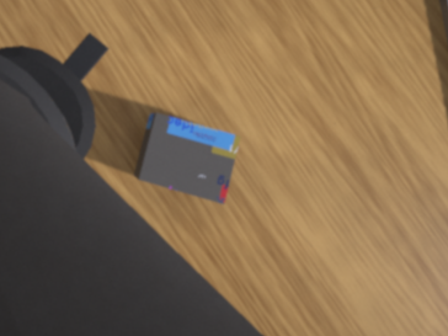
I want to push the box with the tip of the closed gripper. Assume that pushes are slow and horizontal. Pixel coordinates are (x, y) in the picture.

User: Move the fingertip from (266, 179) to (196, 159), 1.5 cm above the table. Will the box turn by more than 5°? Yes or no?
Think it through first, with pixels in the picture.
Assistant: In the picture, it goes mostly left.
The center of mass is at (185, 156).
The push's line passes through the center of mass.
Pushing left, through the center of mass, slides it with almost no turn.
Answer: No
